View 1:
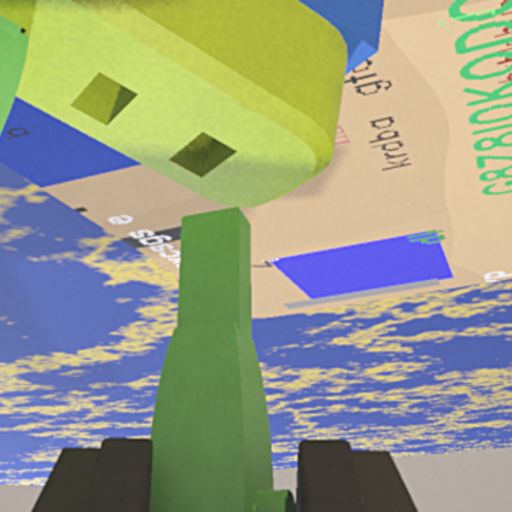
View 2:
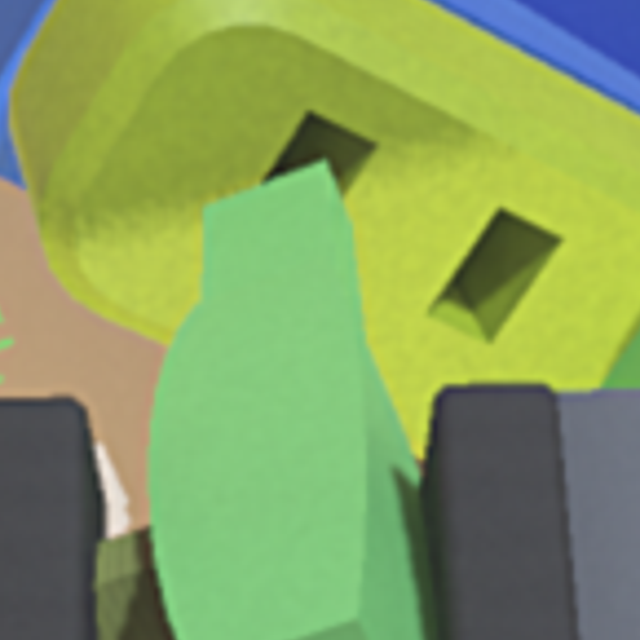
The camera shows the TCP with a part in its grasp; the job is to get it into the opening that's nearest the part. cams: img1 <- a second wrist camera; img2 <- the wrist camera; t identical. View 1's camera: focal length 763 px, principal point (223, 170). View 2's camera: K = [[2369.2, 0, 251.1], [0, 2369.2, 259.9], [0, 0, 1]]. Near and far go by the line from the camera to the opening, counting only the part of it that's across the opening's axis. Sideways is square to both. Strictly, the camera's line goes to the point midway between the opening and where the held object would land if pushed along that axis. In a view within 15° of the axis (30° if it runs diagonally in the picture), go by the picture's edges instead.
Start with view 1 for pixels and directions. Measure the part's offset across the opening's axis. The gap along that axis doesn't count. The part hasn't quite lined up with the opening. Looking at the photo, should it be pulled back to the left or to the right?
It should be pulled back to the left.
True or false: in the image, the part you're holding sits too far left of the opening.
False
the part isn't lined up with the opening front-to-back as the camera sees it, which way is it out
back, away from the camera
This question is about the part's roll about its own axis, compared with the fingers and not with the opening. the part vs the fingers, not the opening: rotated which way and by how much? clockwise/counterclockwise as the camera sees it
counterclockwise, 20°
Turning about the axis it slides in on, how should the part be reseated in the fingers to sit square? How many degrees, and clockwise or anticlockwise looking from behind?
20 degrees clockwise
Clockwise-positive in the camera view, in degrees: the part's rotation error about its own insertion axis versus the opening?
36°
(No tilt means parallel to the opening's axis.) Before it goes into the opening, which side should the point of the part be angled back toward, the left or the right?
It should be angled back toward the right.
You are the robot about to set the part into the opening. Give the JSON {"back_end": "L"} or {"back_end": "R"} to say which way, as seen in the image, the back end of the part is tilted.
{"back_end": "R"}
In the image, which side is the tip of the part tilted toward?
Left
